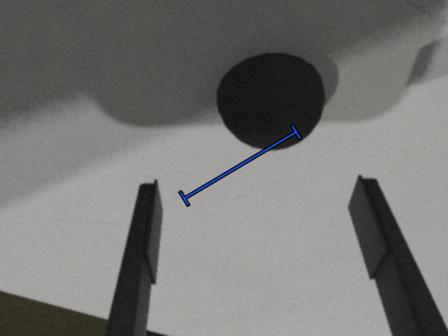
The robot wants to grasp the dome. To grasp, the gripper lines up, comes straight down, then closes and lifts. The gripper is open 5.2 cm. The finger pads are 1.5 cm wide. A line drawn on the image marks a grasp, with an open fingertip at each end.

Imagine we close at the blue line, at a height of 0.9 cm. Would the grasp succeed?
No
